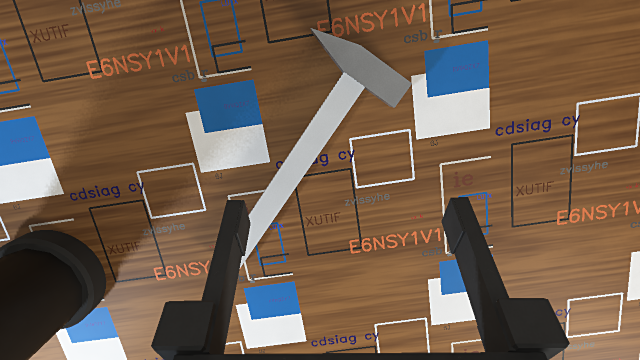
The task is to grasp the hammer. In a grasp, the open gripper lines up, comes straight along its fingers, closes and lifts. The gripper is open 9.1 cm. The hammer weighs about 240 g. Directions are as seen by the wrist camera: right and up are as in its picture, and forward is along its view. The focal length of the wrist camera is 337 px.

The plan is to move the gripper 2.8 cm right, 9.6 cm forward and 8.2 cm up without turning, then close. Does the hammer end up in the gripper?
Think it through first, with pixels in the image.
Open fingertips: (312, 89) and (435, 87)
Their height above the table: 1.0 cm
Way in: clear.
The fingers overlap it by 1.5 cm from their tips.
Width at the pads: 6.1 cm
Once gripped, the pads press on it about 10° from head-on.
Weight: about 240 g
Center of mass: (353, 86)
The pads can hold that.
Answer: Yes

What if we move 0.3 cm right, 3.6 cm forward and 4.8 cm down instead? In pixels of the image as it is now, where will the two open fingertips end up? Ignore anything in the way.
(266, 290) and (427, 289)

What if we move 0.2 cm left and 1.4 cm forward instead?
(249, 209) and (431, 207)
